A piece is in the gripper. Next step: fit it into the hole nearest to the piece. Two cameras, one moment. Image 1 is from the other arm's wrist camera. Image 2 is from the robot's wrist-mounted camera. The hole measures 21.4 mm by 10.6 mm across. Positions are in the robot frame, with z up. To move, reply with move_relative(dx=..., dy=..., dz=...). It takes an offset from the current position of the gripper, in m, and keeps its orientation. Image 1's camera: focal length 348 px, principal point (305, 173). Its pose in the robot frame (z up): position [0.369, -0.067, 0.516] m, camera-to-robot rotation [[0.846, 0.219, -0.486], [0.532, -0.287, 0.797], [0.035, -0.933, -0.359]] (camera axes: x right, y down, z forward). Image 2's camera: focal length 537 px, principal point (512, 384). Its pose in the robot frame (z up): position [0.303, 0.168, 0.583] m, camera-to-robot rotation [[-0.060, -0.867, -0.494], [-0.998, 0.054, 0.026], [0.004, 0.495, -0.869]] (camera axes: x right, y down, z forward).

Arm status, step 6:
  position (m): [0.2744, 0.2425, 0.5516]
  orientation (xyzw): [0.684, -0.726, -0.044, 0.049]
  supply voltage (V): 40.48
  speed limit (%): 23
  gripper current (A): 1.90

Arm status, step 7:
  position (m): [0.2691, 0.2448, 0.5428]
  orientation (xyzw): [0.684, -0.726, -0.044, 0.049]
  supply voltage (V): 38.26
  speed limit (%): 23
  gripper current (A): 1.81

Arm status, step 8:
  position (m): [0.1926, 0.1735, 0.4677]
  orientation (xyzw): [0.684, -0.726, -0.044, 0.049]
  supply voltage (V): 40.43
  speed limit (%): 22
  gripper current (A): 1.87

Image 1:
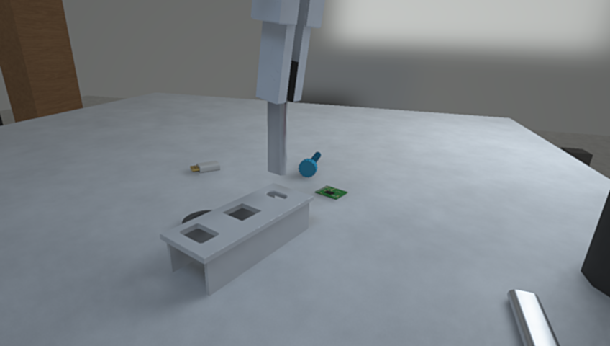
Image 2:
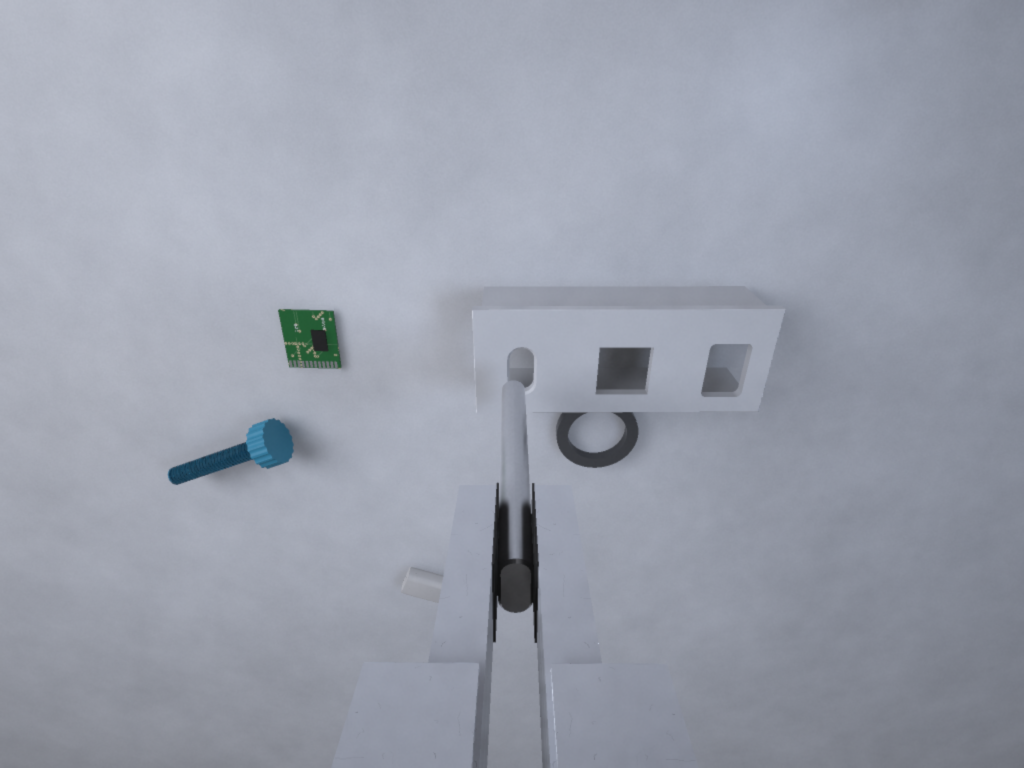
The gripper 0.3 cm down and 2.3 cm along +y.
move_relative(dx=0.0000, dy=0.0230, dz=-0.0030)

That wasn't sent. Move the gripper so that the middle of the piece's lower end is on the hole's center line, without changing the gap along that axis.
move_relative(dx=0.0021, dy=-0.0039, dz=0.0000)
